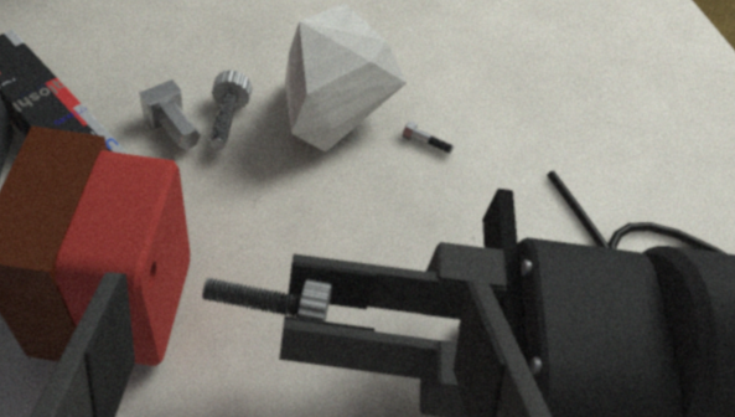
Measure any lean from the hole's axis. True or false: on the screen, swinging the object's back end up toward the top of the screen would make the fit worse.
False

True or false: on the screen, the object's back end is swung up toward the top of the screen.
False

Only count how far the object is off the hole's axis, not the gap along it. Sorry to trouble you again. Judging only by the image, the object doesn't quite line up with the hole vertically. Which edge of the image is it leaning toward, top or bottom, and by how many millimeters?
Bottom, 2 mm

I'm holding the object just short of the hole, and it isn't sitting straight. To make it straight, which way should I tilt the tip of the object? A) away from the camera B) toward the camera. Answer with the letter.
B

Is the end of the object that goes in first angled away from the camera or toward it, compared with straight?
away

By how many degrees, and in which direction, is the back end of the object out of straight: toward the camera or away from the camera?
4°, toward the camera

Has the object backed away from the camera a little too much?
Yes
